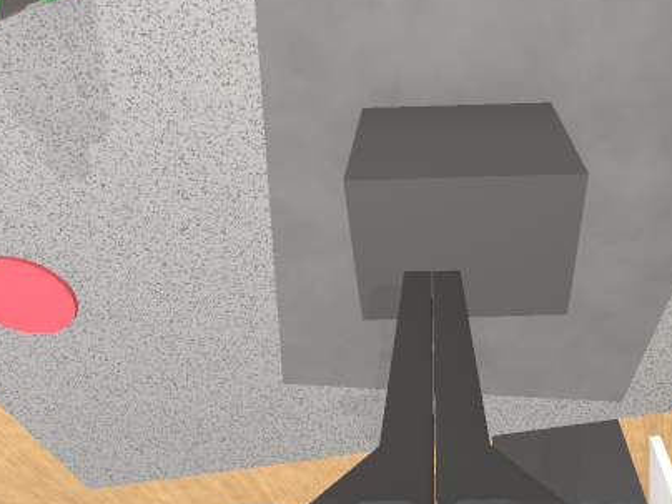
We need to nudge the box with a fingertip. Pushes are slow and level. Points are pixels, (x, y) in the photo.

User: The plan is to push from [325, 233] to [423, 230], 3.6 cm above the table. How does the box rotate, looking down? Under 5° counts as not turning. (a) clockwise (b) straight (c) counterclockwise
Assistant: c
